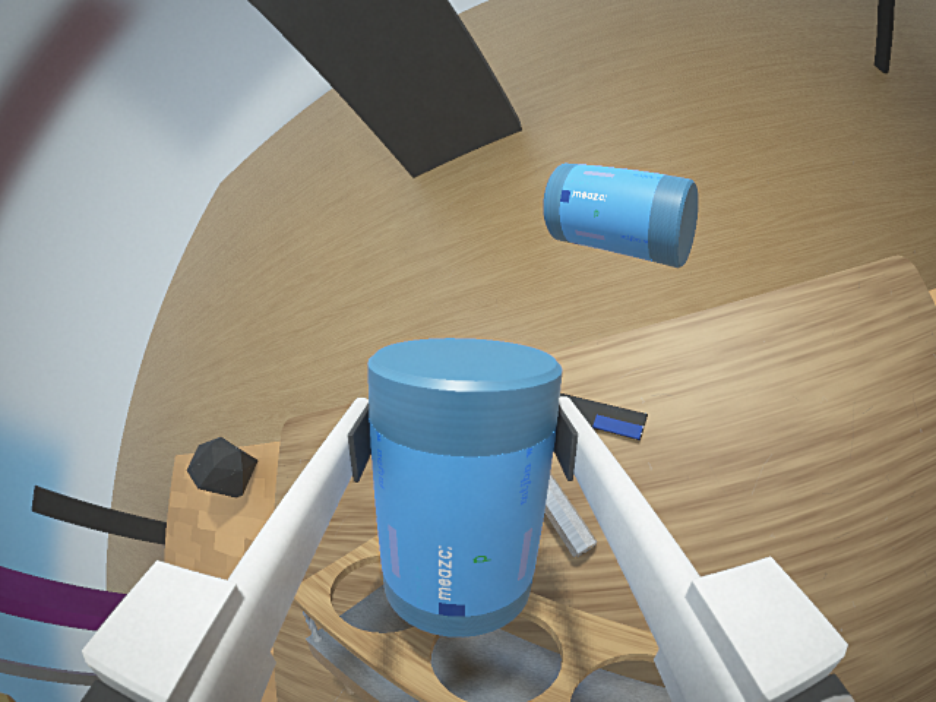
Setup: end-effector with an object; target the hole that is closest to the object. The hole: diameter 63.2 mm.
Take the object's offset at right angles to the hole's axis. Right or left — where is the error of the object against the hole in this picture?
Left
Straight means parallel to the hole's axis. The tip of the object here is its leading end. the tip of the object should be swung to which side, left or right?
right
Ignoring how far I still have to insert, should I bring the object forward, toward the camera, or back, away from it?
I should bring it forward.
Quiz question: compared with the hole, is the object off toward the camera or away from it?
Away from it
